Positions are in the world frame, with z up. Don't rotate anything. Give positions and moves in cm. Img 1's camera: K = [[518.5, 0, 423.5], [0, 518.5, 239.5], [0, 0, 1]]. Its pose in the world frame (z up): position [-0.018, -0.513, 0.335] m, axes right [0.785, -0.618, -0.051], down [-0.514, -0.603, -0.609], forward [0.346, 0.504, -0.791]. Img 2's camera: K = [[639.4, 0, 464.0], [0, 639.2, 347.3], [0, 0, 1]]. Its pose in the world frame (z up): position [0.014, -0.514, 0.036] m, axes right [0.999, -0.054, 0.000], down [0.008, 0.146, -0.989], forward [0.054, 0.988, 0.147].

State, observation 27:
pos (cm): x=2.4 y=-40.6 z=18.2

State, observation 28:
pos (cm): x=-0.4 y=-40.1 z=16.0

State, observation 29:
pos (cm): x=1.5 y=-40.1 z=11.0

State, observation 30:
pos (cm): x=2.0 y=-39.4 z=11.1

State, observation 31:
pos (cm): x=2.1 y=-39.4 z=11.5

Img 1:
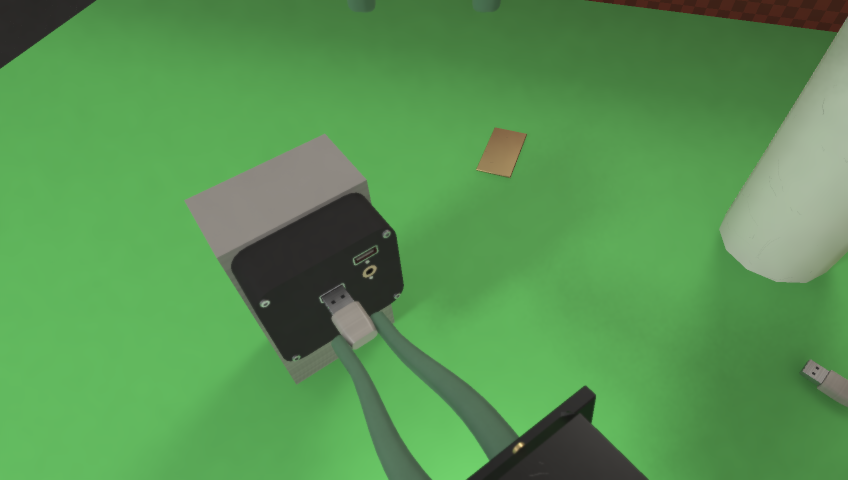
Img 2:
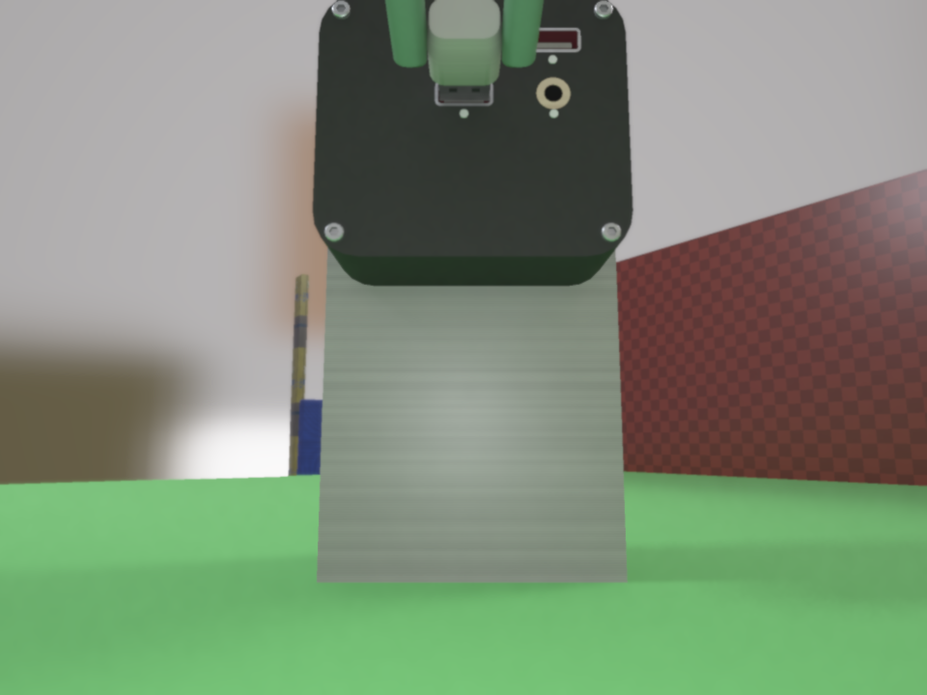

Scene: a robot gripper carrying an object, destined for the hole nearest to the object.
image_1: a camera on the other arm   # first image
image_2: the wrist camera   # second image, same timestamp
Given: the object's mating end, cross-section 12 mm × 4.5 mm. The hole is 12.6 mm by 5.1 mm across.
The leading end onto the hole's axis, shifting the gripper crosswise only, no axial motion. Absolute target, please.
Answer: x=2.1 y=-39.4 z=11.5

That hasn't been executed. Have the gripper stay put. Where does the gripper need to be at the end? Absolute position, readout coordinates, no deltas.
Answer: x=2.1 y=-39.4 z=11.5
